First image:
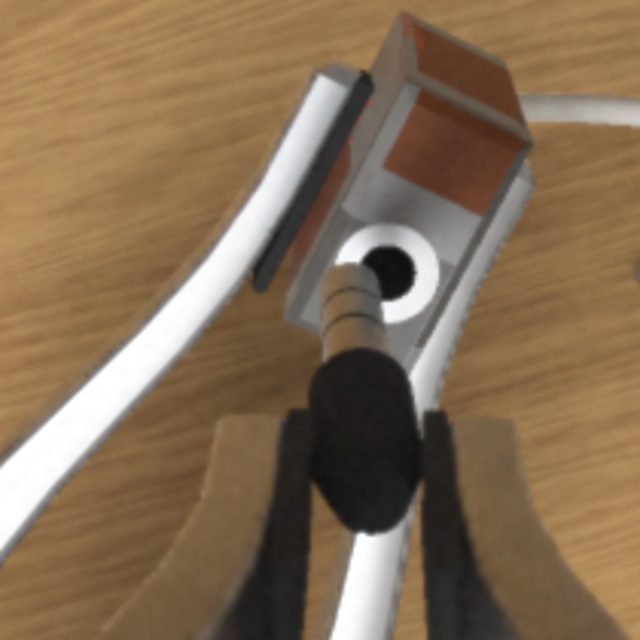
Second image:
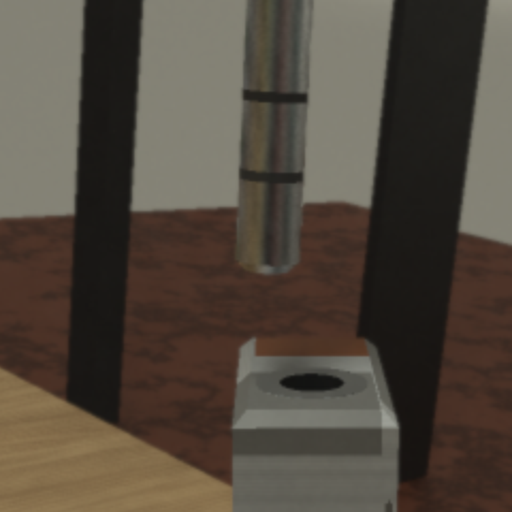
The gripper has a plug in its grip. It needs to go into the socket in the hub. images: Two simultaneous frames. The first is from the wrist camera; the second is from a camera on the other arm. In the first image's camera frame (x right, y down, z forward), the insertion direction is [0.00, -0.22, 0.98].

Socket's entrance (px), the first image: (386, 273)
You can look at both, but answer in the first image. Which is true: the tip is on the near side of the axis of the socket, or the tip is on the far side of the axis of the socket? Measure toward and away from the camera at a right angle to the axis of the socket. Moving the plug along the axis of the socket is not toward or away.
Near side
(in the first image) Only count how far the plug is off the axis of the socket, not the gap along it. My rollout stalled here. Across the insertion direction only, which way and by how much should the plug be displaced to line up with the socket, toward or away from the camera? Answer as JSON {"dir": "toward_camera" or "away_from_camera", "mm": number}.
{"dir": "away_from_camera", "mm": 2.1}
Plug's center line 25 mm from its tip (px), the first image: (358, 376)
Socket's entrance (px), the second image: (311, 382)
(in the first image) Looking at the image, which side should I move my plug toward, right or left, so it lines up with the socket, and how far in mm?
Right, 4.0 mm
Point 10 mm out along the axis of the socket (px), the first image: (387, 301)
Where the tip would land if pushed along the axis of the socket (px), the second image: (267, 382)
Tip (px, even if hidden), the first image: (349, 287)
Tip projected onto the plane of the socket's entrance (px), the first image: (350, 254)
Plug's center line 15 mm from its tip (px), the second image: (274, 116)
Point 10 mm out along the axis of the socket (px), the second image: (312, 286)
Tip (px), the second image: (267, 269)
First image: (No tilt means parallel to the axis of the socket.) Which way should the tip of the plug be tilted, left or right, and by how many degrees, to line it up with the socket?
Right, 3 degrees
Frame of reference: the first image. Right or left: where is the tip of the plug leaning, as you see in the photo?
left
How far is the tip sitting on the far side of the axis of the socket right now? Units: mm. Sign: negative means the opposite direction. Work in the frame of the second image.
0.1
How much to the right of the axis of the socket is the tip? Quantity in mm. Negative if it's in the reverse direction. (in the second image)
-4.5
